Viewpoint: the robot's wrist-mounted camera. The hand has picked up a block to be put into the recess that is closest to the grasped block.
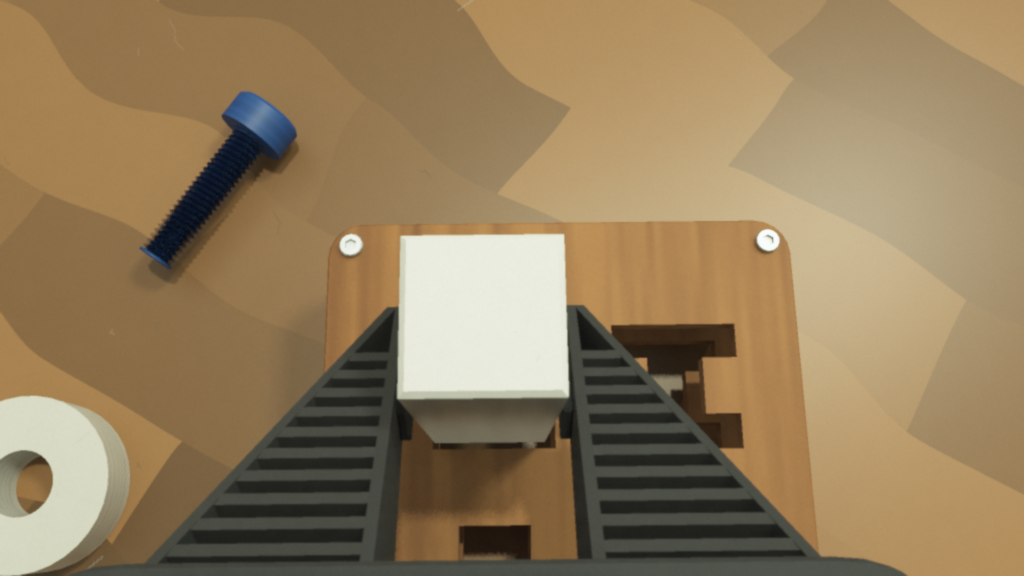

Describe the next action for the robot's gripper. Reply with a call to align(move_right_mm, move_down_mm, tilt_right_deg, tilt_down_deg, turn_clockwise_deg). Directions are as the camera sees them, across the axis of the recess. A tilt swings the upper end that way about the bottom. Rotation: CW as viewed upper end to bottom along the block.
align(0.9, -0.3, 0, 0, 0)
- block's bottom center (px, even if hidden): (489, 388)
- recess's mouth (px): (493, 387)
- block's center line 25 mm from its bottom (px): (487, 370)
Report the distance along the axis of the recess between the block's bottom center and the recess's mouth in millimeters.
Can't tell exactly when looking along the axis: probably 0 to 8 mm. A side view would help.
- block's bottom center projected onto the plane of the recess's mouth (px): (489, 388)
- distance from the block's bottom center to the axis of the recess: 1 mm
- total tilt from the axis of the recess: 0°
